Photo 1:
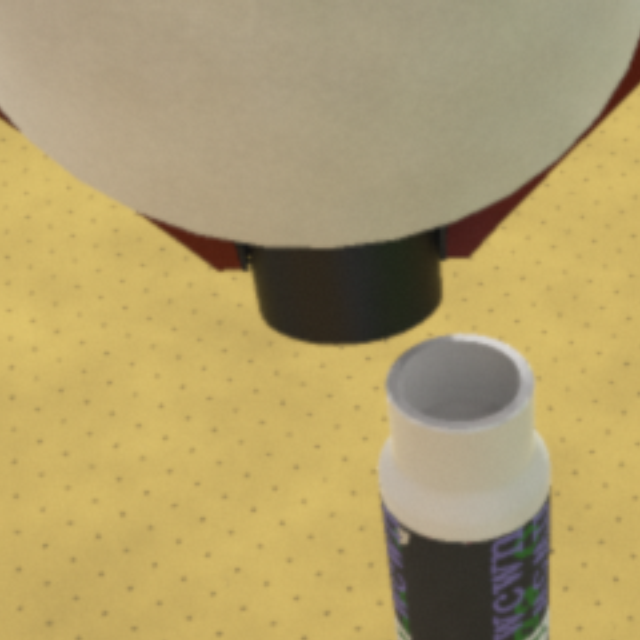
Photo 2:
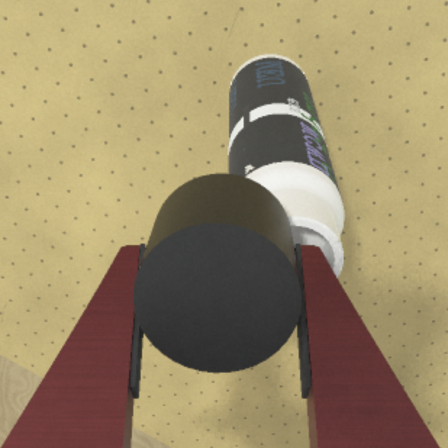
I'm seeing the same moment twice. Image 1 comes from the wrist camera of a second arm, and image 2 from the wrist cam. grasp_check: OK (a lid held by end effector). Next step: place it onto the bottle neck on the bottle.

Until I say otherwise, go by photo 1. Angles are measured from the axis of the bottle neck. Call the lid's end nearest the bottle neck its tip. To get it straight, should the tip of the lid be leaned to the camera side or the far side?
Lean it 9° to the far side.
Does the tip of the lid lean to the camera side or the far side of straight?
It leans to the camera side, by 9°.
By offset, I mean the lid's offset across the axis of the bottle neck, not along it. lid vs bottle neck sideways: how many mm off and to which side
15.5 mm, left
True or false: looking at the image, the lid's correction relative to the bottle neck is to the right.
True
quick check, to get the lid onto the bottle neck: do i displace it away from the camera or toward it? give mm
toward the camera, 10.9 mm
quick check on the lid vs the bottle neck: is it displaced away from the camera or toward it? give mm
away from the camera, 10.9 mm
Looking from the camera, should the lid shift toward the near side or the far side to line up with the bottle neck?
Near side
